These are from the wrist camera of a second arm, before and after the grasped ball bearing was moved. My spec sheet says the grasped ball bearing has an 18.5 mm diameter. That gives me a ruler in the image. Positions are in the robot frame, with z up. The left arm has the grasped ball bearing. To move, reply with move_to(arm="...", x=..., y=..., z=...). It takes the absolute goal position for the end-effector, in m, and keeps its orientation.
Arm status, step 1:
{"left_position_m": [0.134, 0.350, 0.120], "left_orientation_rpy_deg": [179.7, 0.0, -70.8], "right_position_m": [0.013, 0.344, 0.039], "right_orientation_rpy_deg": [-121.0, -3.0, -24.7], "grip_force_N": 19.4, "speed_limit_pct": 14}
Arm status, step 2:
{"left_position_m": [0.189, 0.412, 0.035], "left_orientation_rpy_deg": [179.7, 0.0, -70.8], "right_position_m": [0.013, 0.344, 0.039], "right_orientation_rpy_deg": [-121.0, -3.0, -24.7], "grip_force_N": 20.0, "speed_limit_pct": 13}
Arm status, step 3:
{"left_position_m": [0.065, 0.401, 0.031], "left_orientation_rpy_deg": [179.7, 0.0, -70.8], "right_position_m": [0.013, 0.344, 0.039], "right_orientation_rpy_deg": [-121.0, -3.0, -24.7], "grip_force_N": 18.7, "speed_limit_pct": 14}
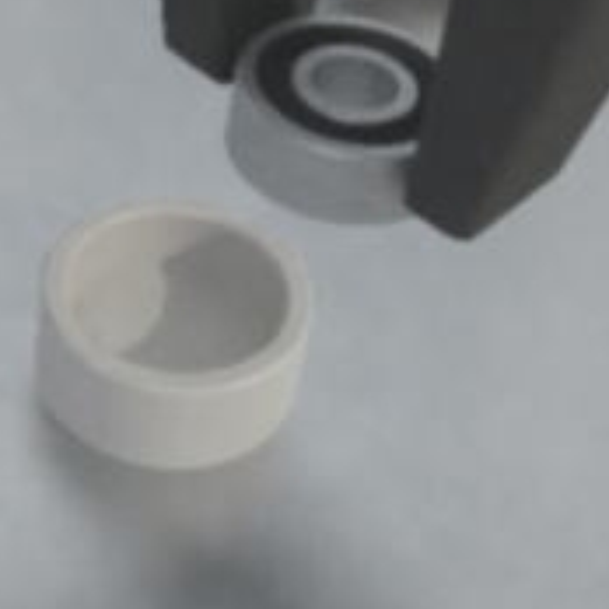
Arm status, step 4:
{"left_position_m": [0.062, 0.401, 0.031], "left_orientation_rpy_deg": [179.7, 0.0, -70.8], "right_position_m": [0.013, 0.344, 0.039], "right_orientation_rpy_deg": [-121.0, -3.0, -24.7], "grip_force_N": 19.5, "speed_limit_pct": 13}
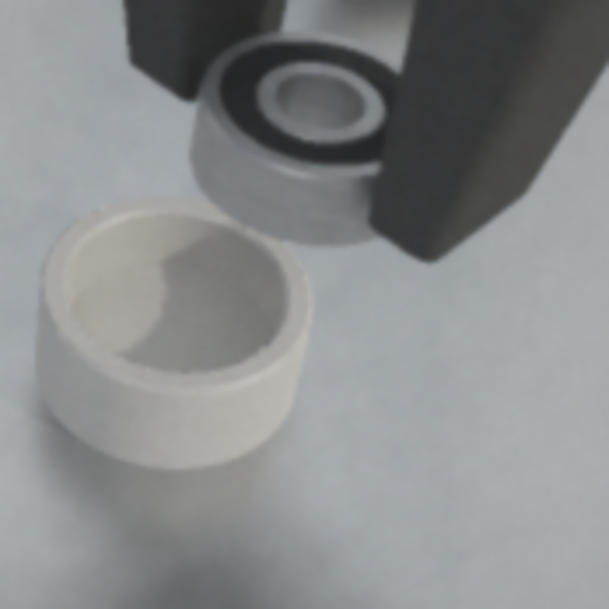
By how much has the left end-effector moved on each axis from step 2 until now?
[-0.127, -0.011, -0.004]
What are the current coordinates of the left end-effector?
[0.062, 0.401, 0.031]
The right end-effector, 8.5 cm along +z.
move_to(arm="right", x=0.013, y=0.344, z=0.124)
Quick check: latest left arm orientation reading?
[179.7, 0.0, -70.8]
